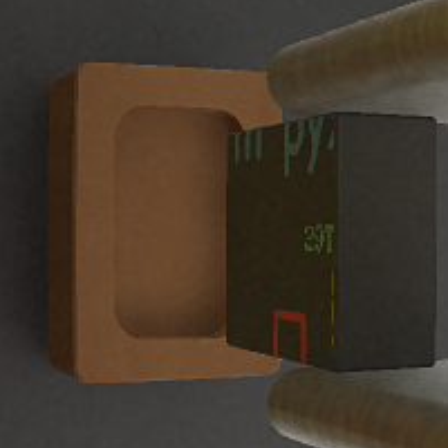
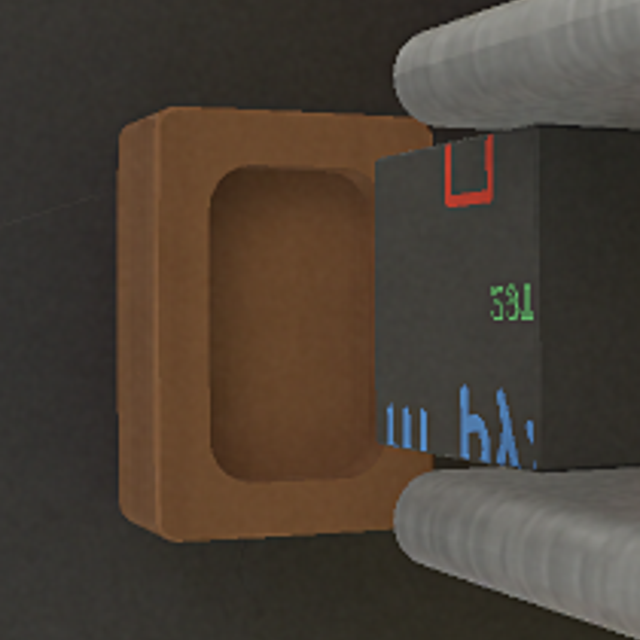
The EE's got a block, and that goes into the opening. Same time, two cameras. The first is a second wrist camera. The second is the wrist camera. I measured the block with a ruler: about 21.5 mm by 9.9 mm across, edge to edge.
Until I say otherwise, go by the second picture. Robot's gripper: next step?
It's lined up and straight, so guide it straight in.
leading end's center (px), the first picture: (270, 239)
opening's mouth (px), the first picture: (181, 223)
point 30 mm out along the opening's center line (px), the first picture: (280, 219)
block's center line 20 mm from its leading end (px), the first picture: (362, 241)
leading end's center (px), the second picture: (433, 301)
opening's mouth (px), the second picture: (299, 323)
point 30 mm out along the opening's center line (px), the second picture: (440, 328)
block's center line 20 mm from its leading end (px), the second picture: (567, 298)
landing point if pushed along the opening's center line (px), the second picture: (302, 301)
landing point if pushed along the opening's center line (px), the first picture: (179, 239)
